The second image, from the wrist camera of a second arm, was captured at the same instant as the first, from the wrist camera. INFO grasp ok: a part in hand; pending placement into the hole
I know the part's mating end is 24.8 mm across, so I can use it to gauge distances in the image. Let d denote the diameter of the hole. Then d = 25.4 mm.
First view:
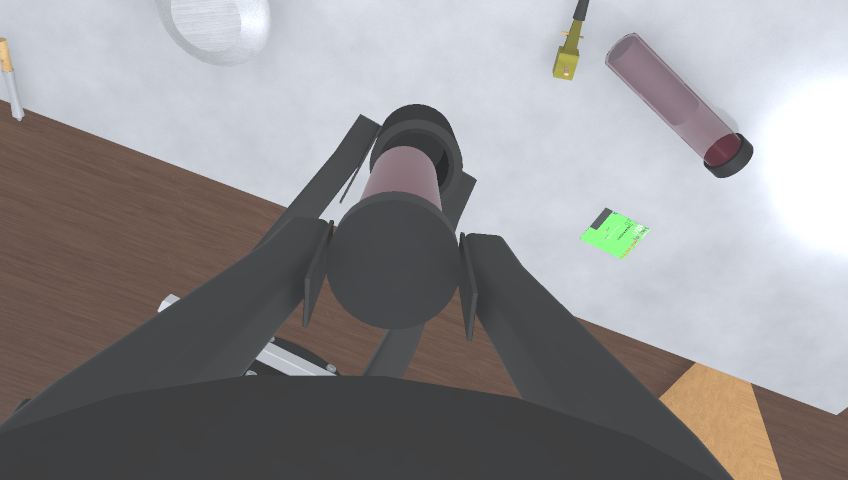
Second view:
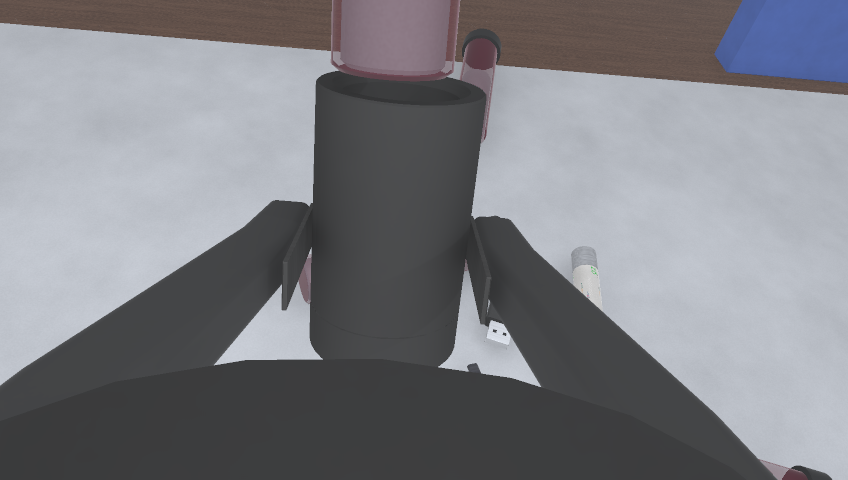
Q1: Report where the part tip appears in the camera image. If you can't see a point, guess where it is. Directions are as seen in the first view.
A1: [404, 178]
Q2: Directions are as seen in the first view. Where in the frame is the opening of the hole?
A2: [416, 166]
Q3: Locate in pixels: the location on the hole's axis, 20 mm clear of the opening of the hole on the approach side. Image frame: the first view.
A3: [416, 177]
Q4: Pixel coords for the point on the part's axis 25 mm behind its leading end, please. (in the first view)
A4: [402, 190]
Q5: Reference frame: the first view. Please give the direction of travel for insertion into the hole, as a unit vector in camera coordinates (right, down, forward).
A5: [-0.01, -0.29, 0.96]
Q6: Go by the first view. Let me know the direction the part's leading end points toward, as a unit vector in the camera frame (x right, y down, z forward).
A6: [-0.01, -0.26, 0.97]
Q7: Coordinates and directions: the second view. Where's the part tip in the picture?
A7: [392, 71]
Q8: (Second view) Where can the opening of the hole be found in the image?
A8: [402, 85]
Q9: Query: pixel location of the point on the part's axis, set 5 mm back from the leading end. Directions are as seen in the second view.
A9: [393, 45]
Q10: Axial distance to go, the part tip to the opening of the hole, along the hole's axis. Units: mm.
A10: 3.8 mm
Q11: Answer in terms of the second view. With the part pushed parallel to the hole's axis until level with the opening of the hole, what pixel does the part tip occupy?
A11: [391, 89]
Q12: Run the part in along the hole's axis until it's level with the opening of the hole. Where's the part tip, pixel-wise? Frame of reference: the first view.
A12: [404, 176]
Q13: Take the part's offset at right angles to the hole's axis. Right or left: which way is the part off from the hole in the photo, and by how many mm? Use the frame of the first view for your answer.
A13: Left, 4.6 mm
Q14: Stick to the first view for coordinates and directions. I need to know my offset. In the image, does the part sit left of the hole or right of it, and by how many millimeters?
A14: Left of it, 4.6 mm
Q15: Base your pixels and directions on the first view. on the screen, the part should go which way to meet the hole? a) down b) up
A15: b
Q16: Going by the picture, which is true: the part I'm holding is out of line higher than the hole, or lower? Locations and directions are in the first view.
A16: lower
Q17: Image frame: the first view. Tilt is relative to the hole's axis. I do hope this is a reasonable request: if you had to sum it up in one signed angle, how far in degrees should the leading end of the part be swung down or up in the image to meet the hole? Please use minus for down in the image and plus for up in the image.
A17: +2°
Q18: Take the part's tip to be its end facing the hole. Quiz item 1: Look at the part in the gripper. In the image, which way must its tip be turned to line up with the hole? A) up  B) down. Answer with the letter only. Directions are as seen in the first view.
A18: A
